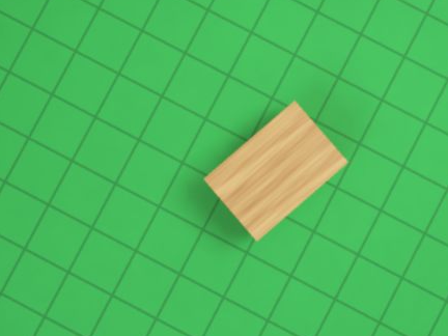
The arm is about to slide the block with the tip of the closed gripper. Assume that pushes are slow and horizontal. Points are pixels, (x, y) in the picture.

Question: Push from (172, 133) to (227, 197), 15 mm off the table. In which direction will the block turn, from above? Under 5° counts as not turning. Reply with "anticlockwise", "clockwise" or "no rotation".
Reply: anticlockwise
